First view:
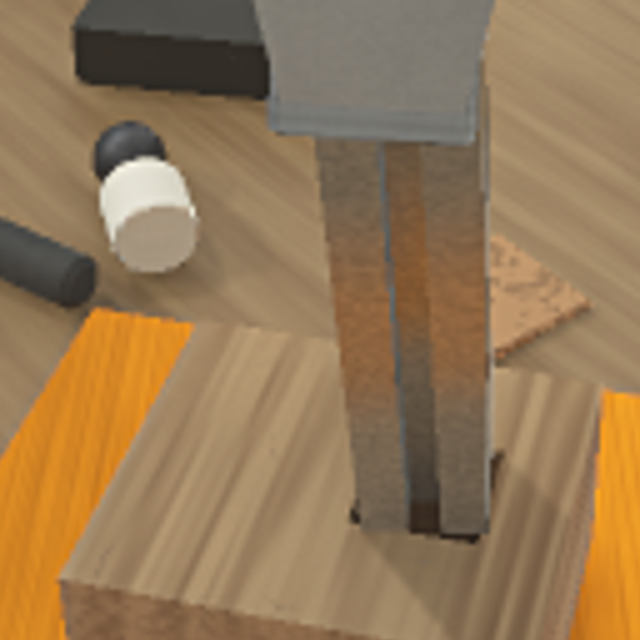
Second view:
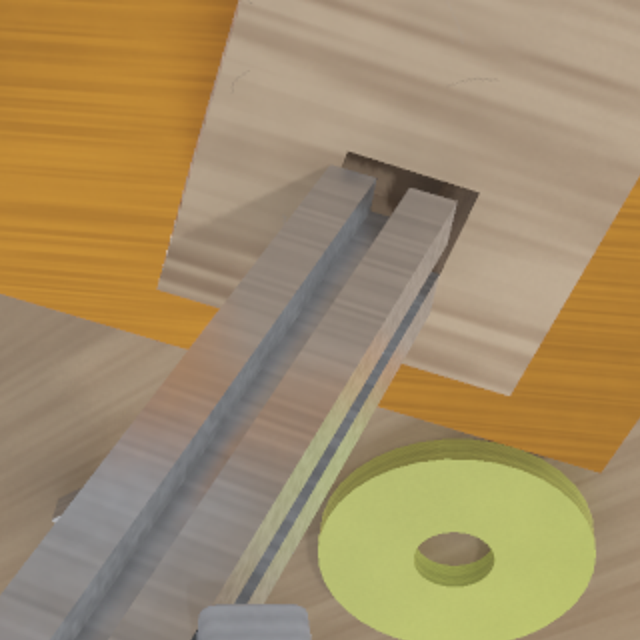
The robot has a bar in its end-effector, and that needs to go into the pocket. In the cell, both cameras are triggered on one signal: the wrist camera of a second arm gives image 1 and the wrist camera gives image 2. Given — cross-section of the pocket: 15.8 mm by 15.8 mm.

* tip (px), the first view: (428, 475)
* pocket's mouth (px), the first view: (427, 486)
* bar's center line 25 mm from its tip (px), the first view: (420, 358)
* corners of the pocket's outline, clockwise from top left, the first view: (381, 431), (504, 452), (477, 544), (346, 521)
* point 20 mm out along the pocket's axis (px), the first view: (428, 357)
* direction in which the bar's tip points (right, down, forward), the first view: [0.00, 0.65, 0.76]
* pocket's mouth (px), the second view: (388, 229)
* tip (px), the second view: (381, 240)
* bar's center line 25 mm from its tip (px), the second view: (304, 357)
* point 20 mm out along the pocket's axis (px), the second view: (380, 334)
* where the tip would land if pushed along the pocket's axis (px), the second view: (382, 229)
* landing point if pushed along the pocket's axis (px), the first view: (427, 490)
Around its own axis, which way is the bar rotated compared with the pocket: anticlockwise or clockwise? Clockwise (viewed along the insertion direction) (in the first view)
anticlockwise
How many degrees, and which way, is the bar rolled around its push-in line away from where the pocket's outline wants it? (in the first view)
11° counterclockwise.
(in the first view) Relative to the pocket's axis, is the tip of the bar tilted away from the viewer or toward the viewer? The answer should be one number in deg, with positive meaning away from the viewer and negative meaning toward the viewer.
+16
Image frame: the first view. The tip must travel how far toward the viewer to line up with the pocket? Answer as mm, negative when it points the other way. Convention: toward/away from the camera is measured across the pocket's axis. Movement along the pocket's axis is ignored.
-1
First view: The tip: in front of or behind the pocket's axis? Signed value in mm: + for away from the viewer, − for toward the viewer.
-1
